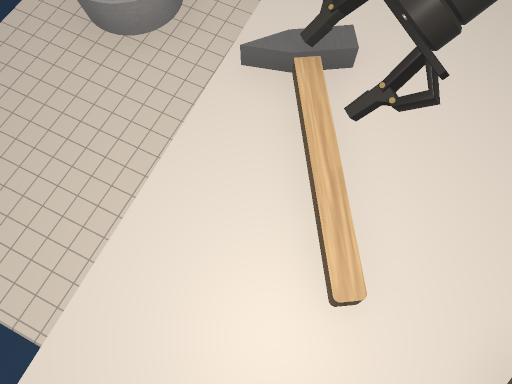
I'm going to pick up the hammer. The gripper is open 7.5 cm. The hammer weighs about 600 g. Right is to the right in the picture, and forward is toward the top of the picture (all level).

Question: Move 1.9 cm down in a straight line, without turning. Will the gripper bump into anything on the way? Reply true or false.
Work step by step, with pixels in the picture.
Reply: Path of the gripper's tip: [327, 76] to [324, 89]
Height above the table: 4.1 cm to 2.2 cm
After 0.9 cm, a finger hits the hammer at [309, 51].
Answer: true
